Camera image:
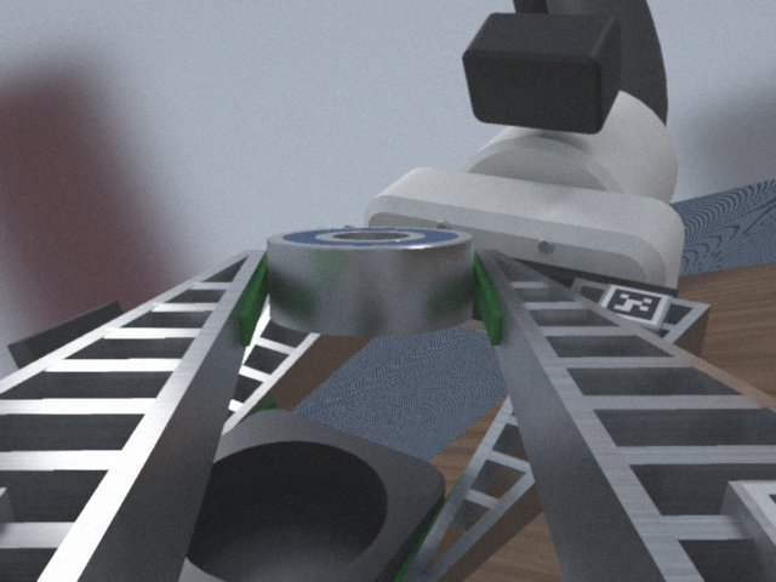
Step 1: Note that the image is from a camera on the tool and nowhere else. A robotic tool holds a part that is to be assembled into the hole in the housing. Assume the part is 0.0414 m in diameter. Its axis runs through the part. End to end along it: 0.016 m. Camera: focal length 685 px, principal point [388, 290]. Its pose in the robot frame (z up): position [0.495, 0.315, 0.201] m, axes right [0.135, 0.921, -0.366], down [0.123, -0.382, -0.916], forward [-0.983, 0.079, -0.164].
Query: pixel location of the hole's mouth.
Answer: [282, 503]
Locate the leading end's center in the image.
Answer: [371, 311]
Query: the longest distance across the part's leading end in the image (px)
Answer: 203 px
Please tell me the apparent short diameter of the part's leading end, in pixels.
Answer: 43 px
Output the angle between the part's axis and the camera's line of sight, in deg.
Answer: 78°
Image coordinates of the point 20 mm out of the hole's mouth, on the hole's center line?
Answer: [276, 418]
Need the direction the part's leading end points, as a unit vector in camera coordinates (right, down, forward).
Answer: [0.01, 0.98, 0.18]
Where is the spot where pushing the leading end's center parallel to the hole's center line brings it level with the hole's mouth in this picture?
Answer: [371, 449]
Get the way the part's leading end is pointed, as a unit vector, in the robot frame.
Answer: [-0.05, -0.36, -0.93]
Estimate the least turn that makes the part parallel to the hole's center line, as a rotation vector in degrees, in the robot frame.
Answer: [1, 12, -5]
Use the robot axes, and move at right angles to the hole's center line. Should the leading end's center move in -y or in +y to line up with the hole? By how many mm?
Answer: -y, 20 mm
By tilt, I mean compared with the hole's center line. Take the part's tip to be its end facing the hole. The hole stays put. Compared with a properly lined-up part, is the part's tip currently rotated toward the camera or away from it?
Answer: The tip is rotated 13° toward the camera.
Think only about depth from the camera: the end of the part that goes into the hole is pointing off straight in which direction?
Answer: Toward the camera
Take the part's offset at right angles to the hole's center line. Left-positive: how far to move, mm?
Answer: 19 mm
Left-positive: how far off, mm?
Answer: -19 mm
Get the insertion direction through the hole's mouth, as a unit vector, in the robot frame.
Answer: [-0.27, -0.33, -0.90]
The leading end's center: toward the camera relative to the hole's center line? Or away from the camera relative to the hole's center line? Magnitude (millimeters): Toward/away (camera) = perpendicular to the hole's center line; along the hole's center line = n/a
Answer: Away, 16 mm
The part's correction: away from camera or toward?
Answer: Toward the camera.
